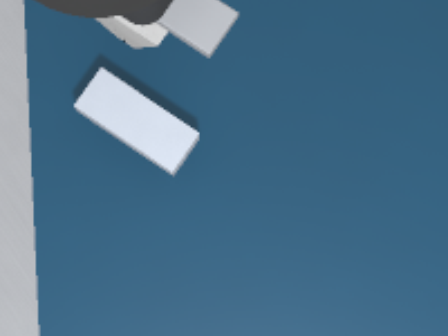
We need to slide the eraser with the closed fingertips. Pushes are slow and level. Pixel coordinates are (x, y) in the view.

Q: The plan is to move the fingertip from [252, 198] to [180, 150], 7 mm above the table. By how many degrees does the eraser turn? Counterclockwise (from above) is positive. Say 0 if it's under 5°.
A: 0
